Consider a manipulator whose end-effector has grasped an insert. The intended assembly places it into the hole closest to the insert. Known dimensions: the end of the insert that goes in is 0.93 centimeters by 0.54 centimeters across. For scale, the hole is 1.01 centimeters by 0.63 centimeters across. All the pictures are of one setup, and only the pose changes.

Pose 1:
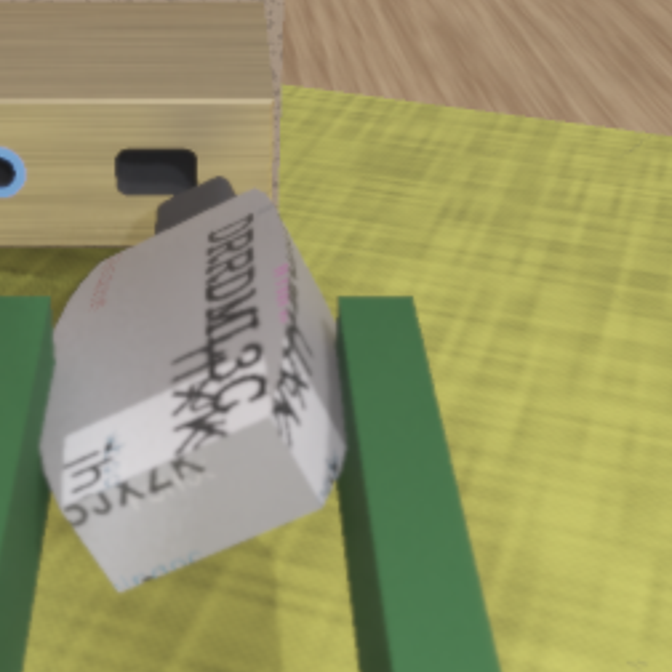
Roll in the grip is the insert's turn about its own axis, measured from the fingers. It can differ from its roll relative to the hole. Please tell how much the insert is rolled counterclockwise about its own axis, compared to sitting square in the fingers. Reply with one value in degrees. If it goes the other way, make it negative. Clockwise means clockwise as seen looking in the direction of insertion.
+27
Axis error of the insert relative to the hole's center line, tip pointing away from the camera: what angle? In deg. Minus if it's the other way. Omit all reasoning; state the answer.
+3
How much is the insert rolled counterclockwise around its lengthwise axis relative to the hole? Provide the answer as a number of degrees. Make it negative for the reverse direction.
+27
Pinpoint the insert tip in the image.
(199, 207)
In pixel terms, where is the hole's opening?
(156, 172)
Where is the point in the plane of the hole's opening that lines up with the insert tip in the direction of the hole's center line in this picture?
(199, 171)
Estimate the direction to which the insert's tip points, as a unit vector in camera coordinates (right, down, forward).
[0.00, -0.50, 0.87]

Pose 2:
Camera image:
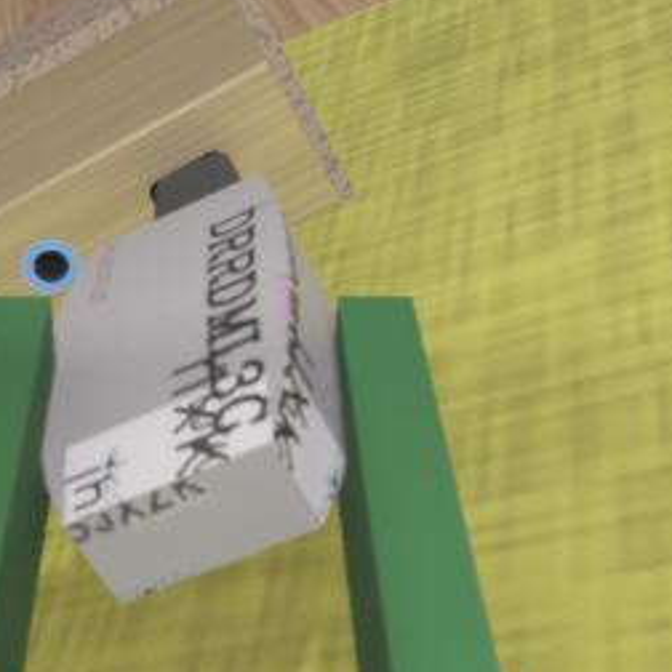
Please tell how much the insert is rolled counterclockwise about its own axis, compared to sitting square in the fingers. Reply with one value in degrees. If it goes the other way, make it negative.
+27
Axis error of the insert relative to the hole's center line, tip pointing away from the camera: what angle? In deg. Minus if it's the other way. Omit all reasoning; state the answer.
-1
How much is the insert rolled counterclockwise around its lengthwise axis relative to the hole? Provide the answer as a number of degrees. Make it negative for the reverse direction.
0
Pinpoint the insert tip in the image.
(199, 183)
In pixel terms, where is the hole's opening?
(194, 188)
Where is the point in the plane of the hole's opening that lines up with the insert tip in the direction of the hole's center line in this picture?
(197, 176)
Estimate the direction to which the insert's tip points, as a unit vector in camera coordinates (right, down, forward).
[0.00, -0.57, 0.82]

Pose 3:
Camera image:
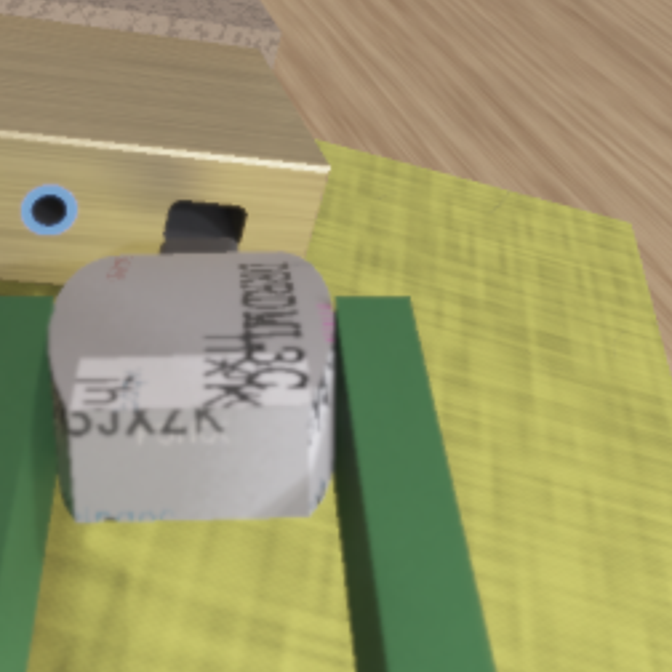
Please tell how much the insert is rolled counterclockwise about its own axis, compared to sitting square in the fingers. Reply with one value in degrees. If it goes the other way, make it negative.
+1
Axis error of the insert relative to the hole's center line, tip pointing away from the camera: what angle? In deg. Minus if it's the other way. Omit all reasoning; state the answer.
+19
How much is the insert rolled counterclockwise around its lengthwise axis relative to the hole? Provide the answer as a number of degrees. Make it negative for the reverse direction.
+12
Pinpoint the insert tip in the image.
(199, 260)
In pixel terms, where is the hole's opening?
(205, 225)
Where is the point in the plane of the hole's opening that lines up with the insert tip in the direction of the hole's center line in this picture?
(186, 225)
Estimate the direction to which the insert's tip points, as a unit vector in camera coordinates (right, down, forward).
[0.00, -0.34, 0.94]

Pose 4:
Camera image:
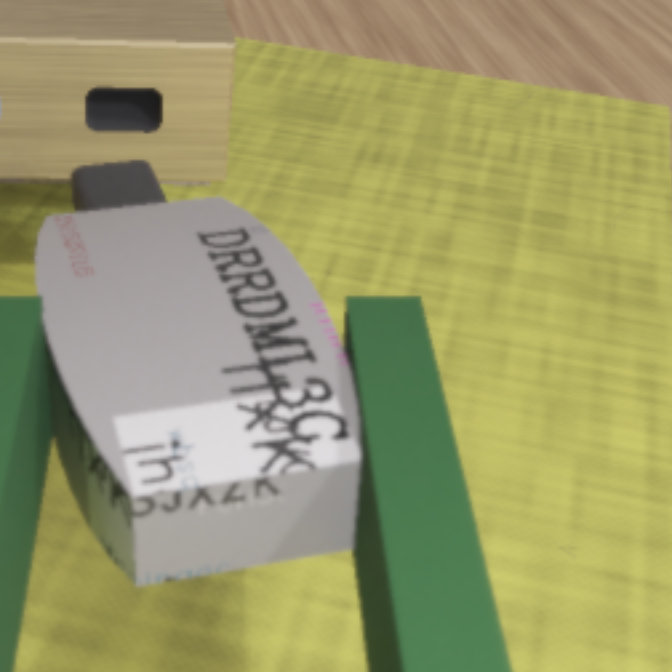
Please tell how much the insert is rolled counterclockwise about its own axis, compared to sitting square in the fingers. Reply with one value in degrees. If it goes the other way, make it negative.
0
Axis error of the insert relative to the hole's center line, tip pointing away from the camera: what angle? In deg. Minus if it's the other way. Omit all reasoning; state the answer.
-1
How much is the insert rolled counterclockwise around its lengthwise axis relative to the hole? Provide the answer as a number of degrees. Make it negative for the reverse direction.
+4
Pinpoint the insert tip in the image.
(111, 183)
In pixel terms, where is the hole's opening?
(124, 110)
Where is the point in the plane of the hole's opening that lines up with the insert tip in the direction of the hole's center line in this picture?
(104, 91)
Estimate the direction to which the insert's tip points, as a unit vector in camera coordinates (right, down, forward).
[-0.24, -0.56, 0.79]

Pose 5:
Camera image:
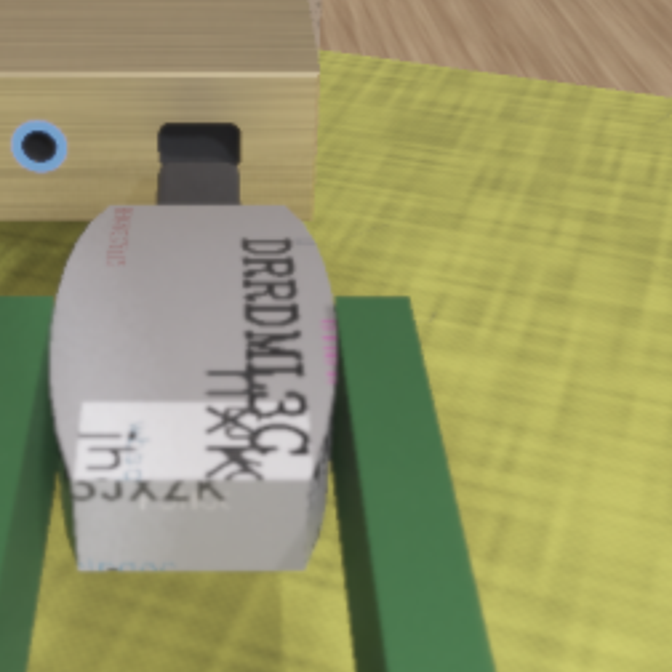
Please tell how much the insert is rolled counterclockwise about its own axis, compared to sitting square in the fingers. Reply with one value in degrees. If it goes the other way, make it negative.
0
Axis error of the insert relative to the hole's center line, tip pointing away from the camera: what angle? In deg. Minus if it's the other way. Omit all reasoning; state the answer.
0
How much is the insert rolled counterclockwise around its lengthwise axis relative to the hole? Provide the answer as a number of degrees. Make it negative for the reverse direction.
0
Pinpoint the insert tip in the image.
(198, 183)
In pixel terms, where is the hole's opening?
(199, 146)
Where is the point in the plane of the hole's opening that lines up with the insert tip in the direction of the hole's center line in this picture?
(199, 146)
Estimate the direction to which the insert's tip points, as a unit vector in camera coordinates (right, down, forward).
[0.00, -0.57, 0.82]
